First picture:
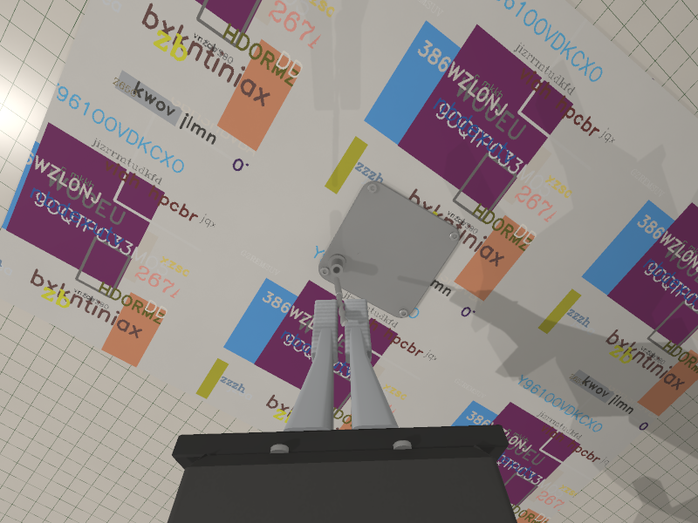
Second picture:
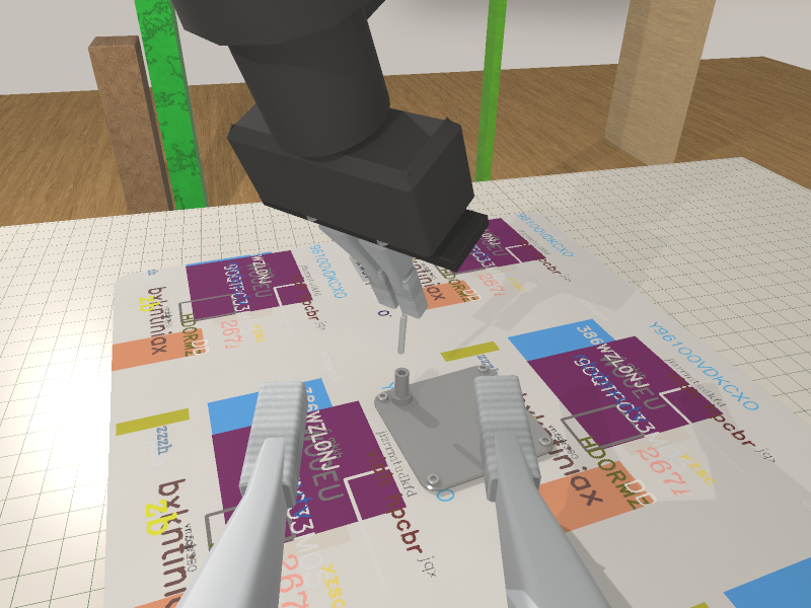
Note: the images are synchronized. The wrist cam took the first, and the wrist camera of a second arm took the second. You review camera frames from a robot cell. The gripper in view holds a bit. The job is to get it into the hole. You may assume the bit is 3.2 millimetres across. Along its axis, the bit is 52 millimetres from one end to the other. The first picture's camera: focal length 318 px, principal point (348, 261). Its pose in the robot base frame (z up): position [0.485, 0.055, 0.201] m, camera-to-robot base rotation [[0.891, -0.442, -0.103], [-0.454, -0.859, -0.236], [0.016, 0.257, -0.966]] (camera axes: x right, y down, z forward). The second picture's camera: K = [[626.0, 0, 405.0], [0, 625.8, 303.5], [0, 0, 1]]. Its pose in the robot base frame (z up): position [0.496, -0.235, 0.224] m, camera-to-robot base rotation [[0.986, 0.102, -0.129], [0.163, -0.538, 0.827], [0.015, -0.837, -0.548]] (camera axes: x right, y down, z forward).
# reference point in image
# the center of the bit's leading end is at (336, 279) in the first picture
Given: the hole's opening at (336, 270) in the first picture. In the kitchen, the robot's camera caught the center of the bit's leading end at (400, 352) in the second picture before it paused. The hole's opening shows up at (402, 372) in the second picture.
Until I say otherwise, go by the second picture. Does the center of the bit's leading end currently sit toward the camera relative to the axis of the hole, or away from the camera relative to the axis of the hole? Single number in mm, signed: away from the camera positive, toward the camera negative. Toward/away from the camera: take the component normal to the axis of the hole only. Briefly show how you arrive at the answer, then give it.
The second picture: leading end at (400, 352), hole at (402, 372)
The first picture: leading end at (336, 279), hole at (336, 270)
Let g be the gap along the axis, d the offset away from the second picture's camera, and s the offset to the right in the second picture
s ≈ -0.7 mm
In the second picture it looks 9.6 mm out along the axis: 0.77 g + 0.64 d = 9.6
In the first picture it looks 5.1 mm out along the axis: 0.28 g - 0.73 d - 0.63 s = 5.1
Solving: g = 13.5 mm, d = -1.2 mm
Answer: -1.2

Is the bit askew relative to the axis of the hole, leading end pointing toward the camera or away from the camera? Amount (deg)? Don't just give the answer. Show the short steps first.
Leading end at (400, 352)
20 mm back along its center line: (403, 321)
If it were straight, that would be at (401, 319)
The difference has a component of 1.7 px toward the camera
At about 1.19 px/mm, that's 1.7 / 1.19 = 1.4 mm
Its tail end leans asin(1.4 / 20) = 4° that way, so its leading end points away from the camera
Answer: Away, 4 degrees

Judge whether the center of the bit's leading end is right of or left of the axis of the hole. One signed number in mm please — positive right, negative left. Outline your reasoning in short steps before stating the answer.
Leading end at (400, 352), hole at (402, 372)
Gap along the axis ≈ 13.4 mm
Pushed straight in, it lands at (400, 373)
Its miss has a component of 1.4 px left
Scale that way ≈ 1.97 px/mm
Offset = 1.4 / 1.97 = 0.7 mm
Answer: -0.7

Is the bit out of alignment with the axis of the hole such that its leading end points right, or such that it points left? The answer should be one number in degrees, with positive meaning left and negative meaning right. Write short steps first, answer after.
Leading end at (400, 352)
20 mm back along its center line: (403, 321)
If it were straight, that would be at (401, 319)
The difference has a component of 2.2 px right
At about 2.1 px/mm, that's 2.2 / 2.1 = 1.0 mm
Its tail end leans asin(1.0 / 20) = 3° that way, so its leading end points left
Answer: 3
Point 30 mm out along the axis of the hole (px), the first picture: (335, 287)
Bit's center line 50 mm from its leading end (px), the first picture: (344, 321)
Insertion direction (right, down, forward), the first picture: [-0.02, -0.26, 0.97]
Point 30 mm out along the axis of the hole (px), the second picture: (402, 323)
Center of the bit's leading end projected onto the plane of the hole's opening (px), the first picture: (336, 272)
